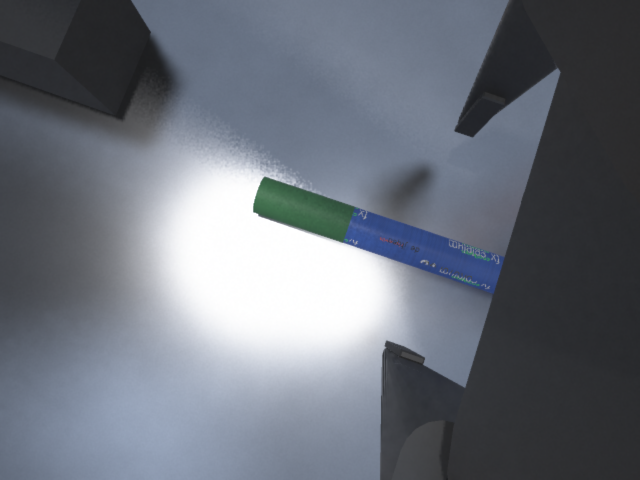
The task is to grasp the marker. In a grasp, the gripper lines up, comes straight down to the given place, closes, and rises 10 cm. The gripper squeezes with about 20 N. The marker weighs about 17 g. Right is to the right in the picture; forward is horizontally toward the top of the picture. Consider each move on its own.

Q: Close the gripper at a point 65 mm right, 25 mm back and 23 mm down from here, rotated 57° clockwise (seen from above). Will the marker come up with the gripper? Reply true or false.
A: false

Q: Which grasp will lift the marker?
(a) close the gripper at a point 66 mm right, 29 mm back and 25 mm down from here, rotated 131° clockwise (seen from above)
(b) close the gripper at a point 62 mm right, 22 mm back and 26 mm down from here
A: (b)

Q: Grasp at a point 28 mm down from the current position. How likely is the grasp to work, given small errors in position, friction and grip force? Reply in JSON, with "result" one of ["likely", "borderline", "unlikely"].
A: {"result": "likely"}
